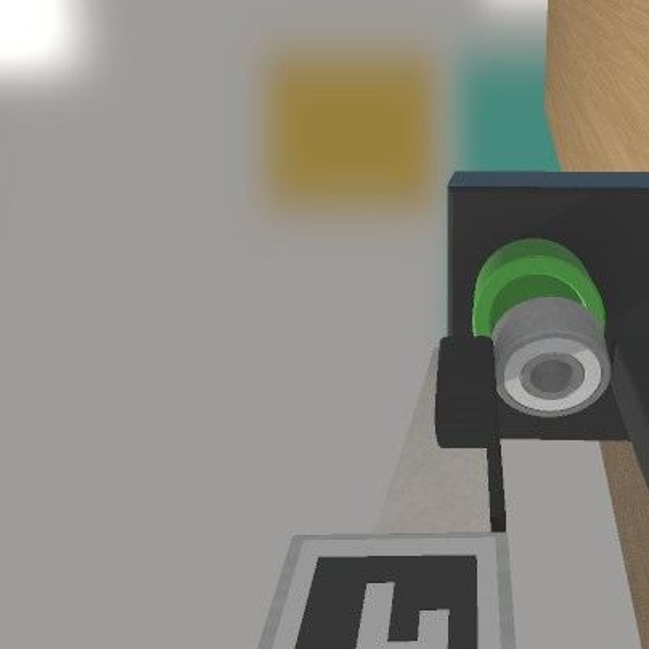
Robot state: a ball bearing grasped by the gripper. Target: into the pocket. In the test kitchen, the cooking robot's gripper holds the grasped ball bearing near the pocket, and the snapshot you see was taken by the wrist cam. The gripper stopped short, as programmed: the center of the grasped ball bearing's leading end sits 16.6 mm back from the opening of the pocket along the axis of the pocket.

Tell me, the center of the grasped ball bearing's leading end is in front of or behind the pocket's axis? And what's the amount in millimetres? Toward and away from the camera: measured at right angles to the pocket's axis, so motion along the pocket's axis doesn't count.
in front, 3.2 mm
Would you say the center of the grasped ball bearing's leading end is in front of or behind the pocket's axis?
in front
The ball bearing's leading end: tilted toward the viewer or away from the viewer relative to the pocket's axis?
toward
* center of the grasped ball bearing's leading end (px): (546, 340)
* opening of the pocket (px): (538, 322)
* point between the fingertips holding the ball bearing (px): (551, 359)
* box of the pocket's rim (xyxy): [491, 275, 586, 368]
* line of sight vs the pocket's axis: 21°
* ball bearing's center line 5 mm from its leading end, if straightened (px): (550, 354)
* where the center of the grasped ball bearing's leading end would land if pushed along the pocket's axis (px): (538, 304)
